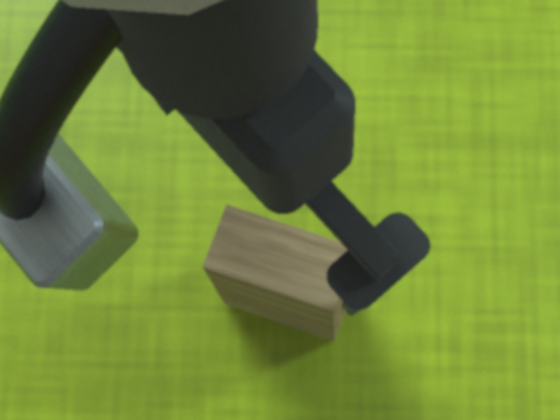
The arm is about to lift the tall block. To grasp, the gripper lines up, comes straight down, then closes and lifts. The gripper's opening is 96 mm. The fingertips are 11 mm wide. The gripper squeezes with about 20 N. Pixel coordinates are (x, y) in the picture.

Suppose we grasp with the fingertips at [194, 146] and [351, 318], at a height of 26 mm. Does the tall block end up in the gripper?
No
